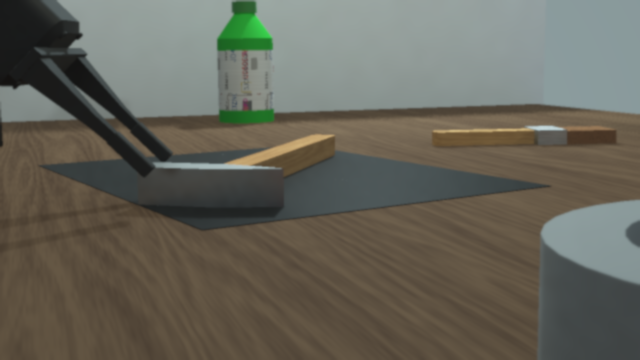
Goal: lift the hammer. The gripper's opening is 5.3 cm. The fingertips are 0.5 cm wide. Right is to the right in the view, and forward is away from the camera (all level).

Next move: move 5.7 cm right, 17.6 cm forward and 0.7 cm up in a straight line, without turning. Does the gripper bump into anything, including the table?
Yes
